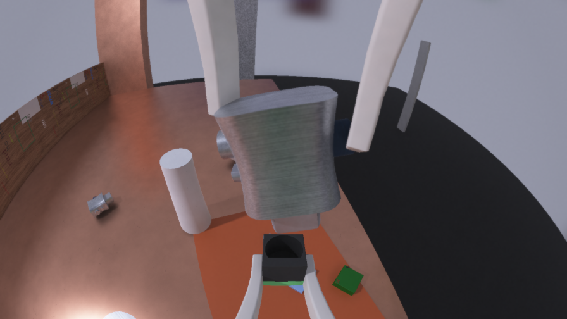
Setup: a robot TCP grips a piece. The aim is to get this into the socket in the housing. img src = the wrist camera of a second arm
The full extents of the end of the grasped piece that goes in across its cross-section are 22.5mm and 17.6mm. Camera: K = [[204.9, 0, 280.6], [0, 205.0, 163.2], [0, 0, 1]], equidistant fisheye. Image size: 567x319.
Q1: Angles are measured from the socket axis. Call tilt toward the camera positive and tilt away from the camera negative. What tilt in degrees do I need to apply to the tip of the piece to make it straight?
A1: +3.3°
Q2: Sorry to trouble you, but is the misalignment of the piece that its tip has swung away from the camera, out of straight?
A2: Yes
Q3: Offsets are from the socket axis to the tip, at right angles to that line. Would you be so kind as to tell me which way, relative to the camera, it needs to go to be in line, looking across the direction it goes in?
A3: Away from the camera
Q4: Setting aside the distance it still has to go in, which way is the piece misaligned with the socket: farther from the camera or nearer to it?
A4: Nearer
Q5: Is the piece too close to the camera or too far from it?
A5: Too close
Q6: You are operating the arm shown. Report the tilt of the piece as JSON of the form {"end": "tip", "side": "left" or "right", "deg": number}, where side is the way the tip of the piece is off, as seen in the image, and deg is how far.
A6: {"end": "tip", "side": "right", "deg": 11.3}
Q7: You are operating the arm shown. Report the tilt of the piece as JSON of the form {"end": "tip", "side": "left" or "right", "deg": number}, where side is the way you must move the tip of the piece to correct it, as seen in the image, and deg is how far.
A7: {"end": "tip", "side": "left", "deg": 11.3}
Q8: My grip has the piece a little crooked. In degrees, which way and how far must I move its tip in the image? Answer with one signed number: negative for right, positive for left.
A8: 11.3°
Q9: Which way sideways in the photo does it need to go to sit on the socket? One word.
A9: left
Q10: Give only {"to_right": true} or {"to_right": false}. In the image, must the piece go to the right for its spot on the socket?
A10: {"to_right": false}
